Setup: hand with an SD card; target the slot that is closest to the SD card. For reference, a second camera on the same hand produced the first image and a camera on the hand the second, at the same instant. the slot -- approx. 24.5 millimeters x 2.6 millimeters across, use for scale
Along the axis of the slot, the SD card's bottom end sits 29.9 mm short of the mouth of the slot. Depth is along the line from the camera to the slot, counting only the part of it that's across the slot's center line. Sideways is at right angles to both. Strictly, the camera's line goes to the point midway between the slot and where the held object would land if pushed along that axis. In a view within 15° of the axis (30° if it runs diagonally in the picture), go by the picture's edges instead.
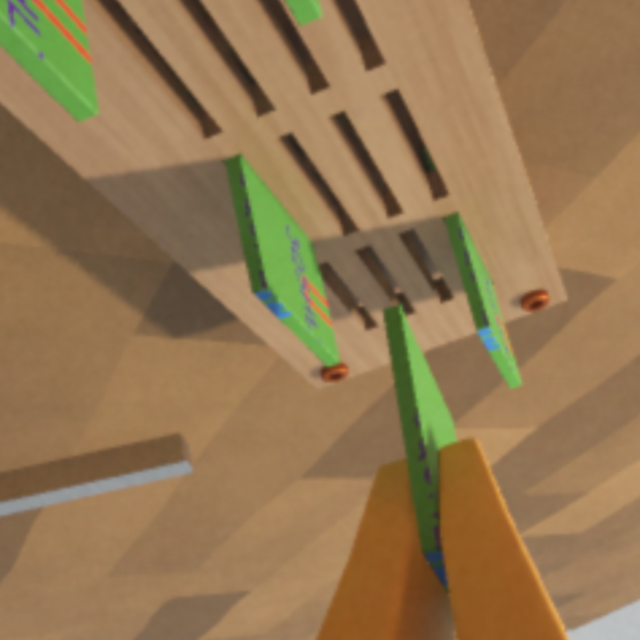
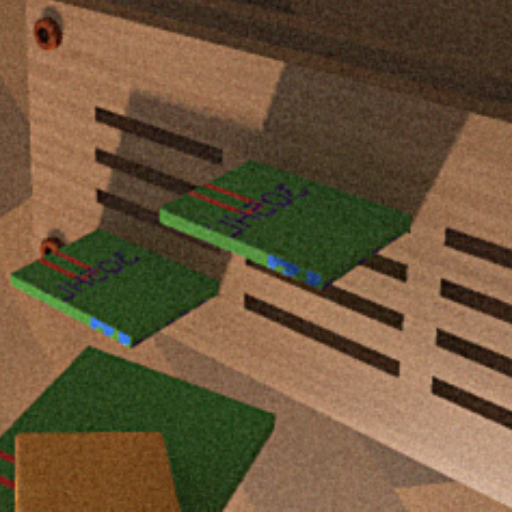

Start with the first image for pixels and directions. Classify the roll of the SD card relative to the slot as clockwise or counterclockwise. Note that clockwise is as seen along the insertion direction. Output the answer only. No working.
Clockwise
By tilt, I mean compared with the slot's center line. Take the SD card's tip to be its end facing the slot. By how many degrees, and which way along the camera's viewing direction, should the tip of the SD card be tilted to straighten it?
15° toward the camera
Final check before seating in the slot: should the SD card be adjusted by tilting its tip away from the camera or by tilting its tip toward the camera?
It should be adjusted by tilting its tip 15° toward the camera.
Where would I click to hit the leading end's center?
[420, 369]
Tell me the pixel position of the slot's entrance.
[368, 169]
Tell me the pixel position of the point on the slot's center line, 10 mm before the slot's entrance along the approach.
[384, 232]
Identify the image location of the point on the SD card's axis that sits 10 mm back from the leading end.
[432, 434]
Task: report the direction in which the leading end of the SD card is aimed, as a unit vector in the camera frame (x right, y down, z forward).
[-0.15, -0.82, 0.56]
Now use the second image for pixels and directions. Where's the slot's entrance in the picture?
[320, 288]
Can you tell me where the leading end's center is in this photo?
[178, 384]
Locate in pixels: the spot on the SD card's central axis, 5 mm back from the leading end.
[160, 407]
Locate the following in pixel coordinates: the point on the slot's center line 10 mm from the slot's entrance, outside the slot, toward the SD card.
[276, 317]
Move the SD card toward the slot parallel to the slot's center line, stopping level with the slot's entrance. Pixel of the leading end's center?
[320, 288]
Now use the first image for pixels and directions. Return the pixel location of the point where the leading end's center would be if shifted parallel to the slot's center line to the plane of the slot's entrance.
[367, 169]
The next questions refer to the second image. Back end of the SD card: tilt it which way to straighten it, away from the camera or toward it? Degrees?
Away from the camera, 11°
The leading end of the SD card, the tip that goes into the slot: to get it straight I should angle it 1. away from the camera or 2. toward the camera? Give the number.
2
